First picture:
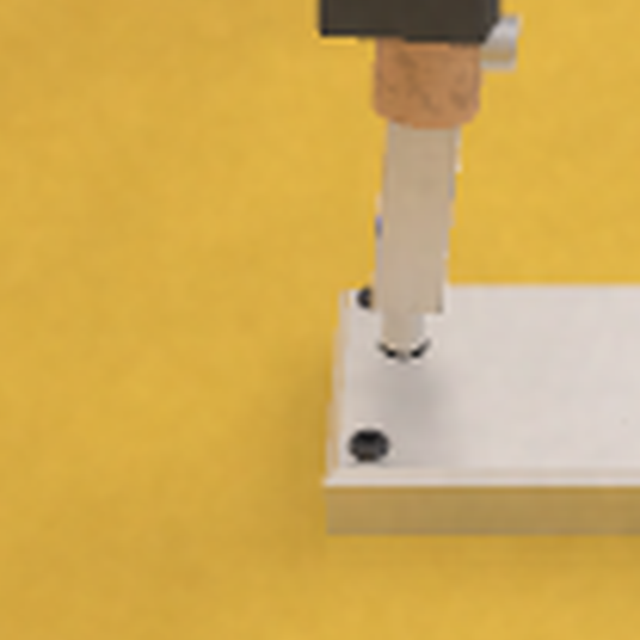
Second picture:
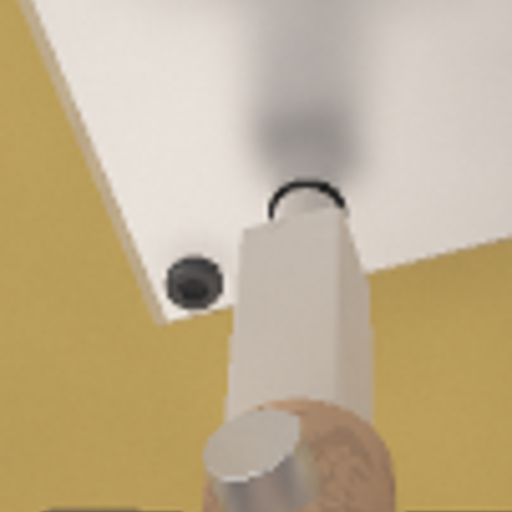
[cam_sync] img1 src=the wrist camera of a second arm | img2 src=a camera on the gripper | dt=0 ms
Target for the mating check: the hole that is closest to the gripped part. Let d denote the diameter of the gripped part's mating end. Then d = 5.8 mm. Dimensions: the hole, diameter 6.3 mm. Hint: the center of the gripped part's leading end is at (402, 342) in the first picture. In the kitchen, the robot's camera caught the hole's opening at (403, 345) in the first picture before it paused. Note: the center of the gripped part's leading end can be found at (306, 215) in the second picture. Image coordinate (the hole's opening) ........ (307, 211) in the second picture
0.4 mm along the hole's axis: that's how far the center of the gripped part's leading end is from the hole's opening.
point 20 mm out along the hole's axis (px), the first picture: (401, 216)
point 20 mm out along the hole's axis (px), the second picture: (310, 364)
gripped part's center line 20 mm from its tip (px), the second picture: (303, 350)
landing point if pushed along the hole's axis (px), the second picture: (306, 213)
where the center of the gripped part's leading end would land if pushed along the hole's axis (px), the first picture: (402, 344)
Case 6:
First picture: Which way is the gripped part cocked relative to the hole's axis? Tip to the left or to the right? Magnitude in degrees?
5 degrees left
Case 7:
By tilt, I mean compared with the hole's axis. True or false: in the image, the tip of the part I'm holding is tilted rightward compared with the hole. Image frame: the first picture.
False
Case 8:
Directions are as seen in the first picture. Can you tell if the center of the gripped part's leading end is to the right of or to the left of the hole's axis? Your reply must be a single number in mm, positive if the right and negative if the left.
-0.2
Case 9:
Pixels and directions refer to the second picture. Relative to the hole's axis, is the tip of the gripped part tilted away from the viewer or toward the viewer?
away
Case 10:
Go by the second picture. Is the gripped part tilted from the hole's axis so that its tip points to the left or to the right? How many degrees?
1 degree right
